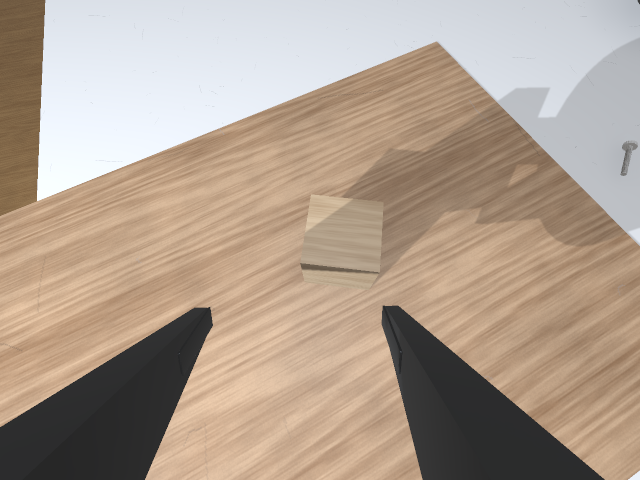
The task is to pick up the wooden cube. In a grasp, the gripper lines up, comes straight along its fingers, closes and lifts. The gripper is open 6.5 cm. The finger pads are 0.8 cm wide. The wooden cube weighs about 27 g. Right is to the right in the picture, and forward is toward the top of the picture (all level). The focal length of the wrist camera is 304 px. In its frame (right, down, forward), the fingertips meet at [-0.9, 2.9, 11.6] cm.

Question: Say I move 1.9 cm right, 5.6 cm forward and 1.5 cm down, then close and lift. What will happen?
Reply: It's held firmly, and lifts cleanly.

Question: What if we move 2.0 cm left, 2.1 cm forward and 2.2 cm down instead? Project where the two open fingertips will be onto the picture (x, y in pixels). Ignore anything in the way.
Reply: [192, 278] and [328, 277]

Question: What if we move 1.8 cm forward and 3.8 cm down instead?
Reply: [241, 291] and [366, 289]
